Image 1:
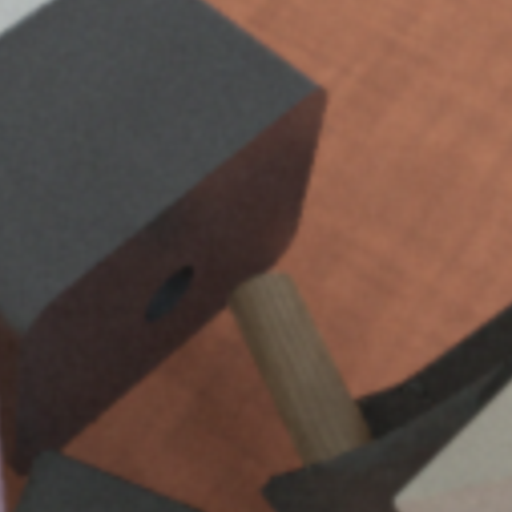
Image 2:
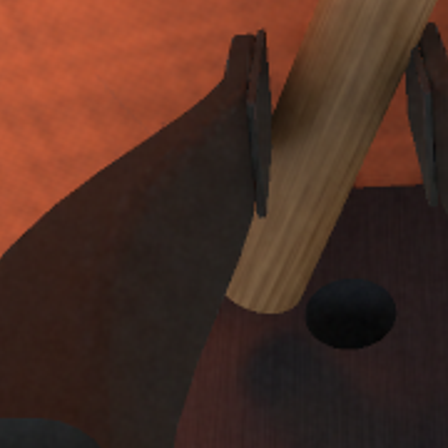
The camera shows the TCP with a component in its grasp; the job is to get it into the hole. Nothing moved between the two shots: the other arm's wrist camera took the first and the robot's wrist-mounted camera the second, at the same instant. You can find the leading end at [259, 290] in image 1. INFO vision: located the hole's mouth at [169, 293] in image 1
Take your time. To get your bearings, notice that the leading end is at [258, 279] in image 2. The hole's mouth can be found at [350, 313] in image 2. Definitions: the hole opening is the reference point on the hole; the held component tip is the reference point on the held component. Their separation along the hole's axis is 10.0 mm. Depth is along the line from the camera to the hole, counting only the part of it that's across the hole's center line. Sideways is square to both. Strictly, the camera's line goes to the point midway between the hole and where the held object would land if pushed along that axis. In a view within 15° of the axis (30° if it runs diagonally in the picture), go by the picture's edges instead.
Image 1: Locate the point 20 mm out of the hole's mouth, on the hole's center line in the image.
[260, 375]
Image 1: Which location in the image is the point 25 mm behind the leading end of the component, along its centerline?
[327, 430]
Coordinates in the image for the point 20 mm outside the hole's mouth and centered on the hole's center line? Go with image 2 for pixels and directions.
[339, 215]
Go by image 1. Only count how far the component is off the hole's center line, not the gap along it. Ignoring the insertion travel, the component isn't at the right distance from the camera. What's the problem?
It's too far from the camera.
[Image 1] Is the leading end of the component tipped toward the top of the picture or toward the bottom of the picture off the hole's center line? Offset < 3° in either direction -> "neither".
up
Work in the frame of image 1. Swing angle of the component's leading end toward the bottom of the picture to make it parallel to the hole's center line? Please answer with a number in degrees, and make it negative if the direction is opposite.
23
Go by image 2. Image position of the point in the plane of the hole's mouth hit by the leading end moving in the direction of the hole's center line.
[267, 325]
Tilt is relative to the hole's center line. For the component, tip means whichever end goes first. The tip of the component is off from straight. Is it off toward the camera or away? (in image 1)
away
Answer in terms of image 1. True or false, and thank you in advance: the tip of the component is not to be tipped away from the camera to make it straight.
True
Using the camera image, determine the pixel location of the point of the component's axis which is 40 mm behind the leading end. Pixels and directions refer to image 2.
[362, 33]
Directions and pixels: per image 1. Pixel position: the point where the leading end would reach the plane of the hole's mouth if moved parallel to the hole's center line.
[214, 251]
